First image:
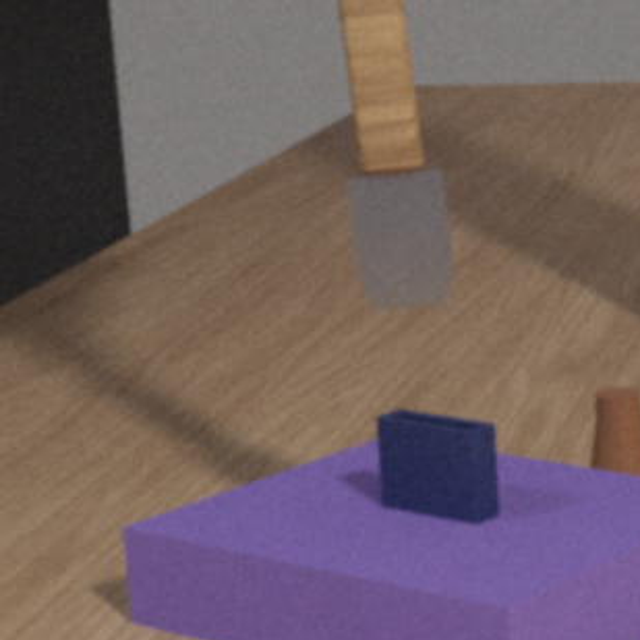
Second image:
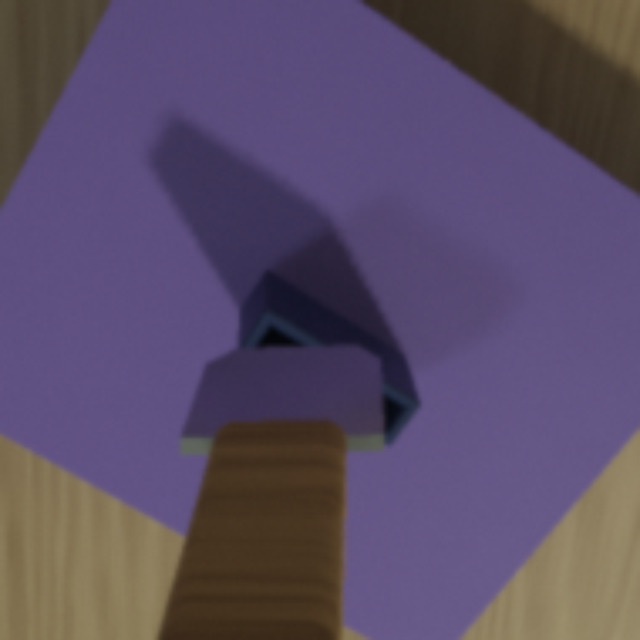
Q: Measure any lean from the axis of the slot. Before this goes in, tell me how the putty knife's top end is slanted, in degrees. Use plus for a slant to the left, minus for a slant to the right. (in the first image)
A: +4°
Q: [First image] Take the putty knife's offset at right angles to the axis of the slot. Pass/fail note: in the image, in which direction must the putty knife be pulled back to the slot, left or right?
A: Right
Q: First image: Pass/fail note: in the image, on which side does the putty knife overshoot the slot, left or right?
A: Left
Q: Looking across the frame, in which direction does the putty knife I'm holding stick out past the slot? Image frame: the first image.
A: To the left.
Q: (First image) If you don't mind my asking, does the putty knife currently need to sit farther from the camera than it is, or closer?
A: closer
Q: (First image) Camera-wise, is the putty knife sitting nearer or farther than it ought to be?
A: farther
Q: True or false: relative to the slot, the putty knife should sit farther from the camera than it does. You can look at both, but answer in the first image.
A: False
